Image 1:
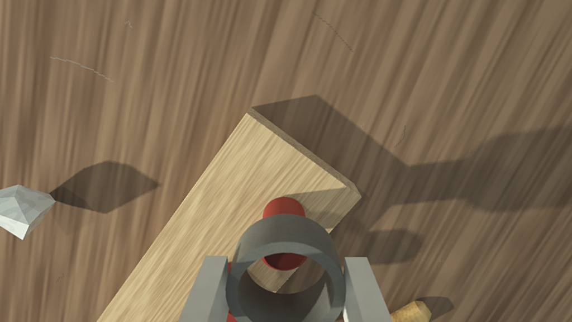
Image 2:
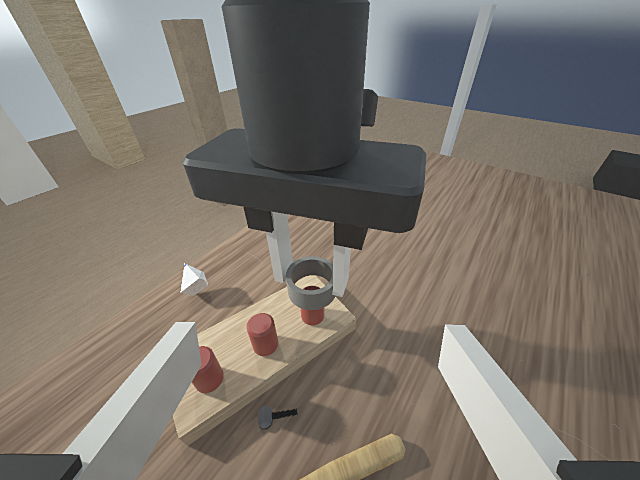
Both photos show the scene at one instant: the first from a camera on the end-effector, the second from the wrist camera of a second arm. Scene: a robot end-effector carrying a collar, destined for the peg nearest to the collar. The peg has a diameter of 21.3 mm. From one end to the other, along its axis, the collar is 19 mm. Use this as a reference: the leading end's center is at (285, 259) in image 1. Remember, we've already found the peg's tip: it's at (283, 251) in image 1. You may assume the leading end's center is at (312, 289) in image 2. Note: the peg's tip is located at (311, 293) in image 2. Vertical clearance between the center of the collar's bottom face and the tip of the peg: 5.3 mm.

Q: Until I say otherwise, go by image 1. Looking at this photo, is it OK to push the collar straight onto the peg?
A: Yes. It's lined up and straight, so guide it straight on.
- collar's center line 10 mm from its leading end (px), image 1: (285, 276)
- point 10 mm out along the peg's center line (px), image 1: (283, 267)
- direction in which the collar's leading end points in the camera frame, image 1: [0.00, -0.31, 0.95]
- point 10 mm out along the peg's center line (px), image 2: (311, 286)
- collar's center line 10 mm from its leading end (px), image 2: (311, 281)
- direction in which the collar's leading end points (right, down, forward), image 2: [0.02, 0.76, 0.65]
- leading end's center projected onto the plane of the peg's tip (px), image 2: (312, 294)
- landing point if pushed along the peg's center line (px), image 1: (285, 251)
